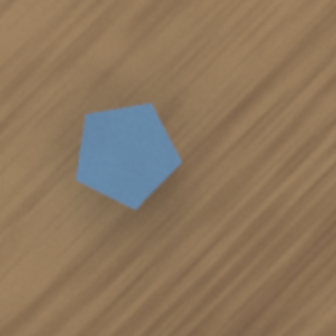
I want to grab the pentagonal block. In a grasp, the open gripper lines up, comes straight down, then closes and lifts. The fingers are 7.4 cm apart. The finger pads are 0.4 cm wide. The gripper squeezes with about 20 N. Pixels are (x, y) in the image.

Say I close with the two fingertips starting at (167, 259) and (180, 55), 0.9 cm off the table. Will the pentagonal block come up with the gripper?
No.
